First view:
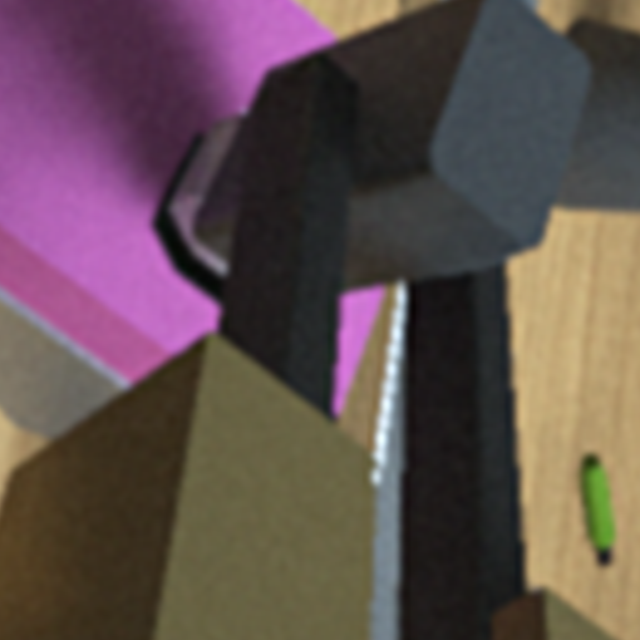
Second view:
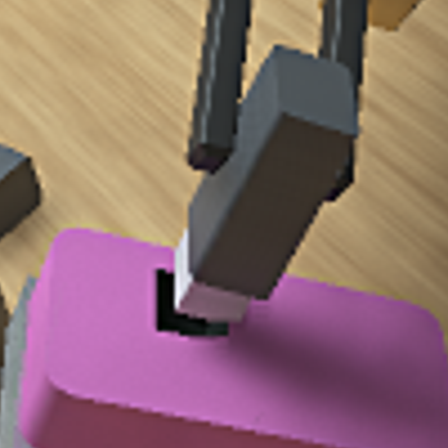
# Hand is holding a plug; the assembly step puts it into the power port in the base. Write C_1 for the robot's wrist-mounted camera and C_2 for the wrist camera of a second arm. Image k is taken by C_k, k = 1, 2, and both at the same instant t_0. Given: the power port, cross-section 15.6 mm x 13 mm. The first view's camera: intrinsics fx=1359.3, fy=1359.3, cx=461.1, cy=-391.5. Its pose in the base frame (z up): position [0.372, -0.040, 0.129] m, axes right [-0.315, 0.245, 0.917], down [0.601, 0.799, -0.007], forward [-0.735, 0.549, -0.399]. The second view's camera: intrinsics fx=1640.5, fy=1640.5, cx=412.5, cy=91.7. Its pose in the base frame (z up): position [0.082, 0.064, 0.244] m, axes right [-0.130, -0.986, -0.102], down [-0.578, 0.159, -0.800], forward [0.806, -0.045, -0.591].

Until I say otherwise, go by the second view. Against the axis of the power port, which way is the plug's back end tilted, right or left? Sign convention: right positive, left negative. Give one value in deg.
+3
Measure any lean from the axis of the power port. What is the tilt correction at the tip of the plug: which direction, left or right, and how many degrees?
Right, 3°
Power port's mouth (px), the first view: (215, 211)
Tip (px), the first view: (231, 196)
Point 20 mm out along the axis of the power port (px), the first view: (321, 188)
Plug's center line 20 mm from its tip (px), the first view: (333, 165)
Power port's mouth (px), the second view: (191, 306)
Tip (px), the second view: (206, 291)
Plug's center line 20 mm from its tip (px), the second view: (249, 212)
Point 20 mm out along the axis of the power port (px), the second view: (227, 225)
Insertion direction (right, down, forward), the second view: [-0.39, 0.78, 0.49]
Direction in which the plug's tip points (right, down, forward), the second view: [-0.44, 0.76, 0.48]
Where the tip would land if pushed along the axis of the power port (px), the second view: (198, 309)
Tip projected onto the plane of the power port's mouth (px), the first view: (209, 201)
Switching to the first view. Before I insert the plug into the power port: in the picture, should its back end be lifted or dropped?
Dropped
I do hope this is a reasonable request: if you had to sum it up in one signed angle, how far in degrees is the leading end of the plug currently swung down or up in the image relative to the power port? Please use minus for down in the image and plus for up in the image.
-2°
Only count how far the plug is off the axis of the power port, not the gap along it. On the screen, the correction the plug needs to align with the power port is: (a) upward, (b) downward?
(b) downward
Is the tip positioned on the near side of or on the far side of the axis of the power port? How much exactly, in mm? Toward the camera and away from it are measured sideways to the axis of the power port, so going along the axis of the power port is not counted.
1 mm to the near side
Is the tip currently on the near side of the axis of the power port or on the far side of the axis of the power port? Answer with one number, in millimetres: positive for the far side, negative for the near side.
-1
